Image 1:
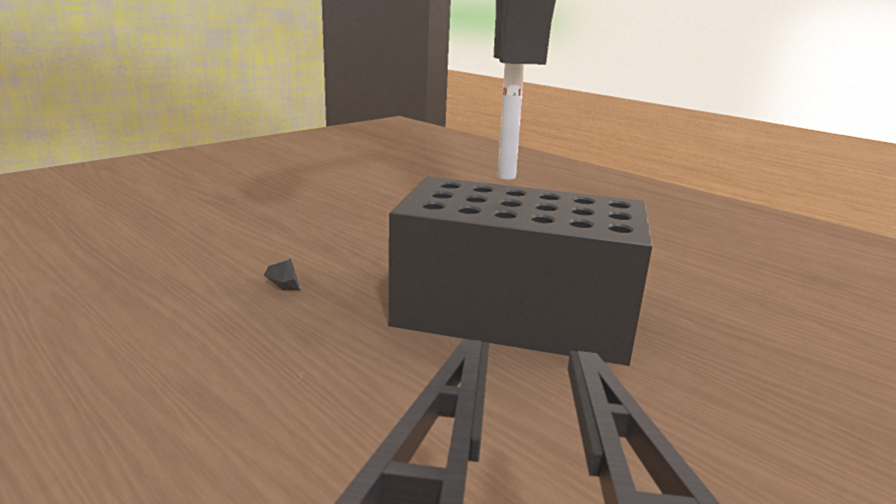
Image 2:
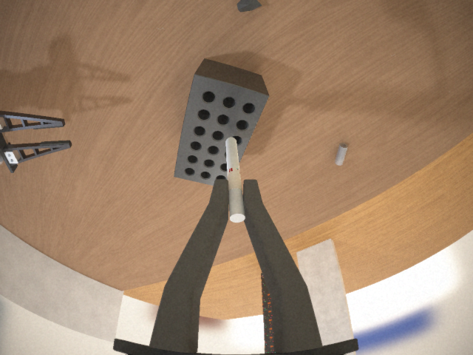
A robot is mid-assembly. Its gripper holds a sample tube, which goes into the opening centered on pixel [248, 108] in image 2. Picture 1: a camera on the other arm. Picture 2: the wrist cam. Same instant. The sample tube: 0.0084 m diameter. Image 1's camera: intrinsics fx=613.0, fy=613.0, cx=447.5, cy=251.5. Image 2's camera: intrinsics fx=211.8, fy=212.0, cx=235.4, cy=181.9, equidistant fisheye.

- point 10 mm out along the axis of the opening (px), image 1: x=451, y=164
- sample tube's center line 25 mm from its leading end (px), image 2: x=232, y=161
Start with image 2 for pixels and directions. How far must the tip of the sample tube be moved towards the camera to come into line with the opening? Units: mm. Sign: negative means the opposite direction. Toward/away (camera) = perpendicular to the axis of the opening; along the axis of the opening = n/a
23.7
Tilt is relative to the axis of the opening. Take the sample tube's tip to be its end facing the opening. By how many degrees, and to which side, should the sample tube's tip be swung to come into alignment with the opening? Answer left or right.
4 degrees, right
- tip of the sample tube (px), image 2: x=231, y=141
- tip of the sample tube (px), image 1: x=506, y=177
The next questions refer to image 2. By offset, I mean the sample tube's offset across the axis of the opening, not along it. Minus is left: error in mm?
-14.5 mm
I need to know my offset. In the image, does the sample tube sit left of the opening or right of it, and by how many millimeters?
Left of it, 14.5 mm
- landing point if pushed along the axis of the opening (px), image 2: x=231, y=135
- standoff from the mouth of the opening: 8.3 mm
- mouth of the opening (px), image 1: x=450, y=185
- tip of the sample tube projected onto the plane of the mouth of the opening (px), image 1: x=505, y=195
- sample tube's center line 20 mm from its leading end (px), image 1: x=509, y=133
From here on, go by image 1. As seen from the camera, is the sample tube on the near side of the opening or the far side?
near
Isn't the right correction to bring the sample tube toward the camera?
No
